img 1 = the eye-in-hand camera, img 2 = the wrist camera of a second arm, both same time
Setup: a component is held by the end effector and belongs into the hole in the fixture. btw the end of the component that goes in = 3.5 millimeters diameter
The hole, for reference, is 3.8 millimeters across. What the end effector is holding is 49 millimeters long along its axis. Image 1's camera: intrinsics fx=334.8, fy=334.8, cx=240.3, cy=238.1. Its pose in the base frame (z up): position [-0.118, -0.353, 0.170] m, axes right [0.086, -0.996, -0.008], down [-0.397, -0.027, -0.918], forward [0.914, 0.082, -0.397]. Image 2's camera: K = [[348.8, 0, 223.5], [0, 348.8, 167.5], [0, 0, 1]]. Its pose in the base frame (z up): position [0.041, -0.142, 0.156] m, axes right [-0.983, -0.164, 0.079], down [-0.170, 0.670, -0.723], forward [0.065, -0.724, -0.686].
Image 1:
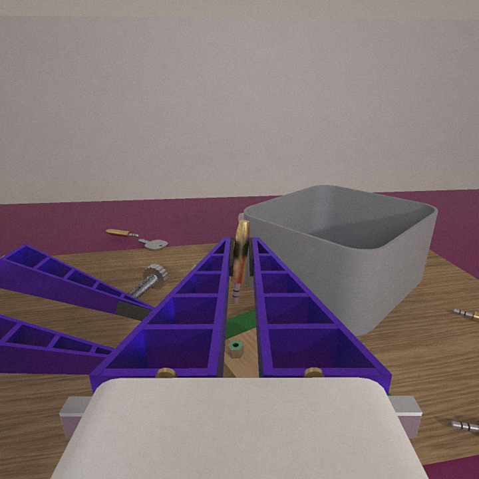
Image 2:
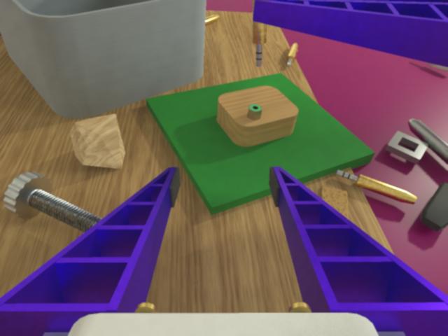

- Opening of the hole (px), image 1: x=235, y=345
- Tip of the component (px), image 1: x=234, y=302
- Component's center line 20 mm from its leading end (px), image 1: x=238, y=270
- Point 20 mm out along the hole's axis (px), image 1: x=235, y=317
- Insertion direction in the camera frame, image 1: [0.01, 0.92, 0.40]
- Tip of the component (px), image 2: x=258, y=66
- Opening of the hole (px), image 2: x=255, y=107
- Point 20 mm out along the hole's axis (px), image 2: x=260, y=80
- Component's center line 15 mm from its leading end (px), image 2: x=259, y=40
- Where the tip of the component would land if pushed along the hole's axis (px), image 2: x=252, y=107
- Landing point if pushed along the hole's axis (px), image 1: x=235, y=342
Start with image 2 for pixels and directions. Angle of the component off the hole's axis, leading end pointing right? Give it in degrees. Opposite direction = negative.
7.8
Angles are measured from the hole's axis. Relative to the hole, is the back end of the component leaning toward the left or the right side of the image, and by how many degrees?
Toward the left side, 7.8 degrees
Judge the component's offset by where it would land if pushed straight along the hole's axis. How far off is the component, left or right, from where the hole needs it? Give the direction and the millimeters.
2.1 mm left
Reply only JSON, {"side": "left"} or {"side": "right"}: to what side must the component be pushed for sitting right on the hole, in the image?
{"side": "right"}
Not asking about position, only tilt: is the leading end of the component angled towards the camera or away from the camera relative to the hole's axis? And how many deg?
6.4° towards
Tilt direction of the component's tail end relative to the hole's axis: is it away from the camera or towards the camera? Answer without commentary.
Away
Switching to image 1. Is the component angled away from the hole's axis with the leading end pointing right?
No
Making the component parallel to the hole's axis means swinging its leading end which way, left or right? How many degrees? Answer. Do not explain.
7.1° right
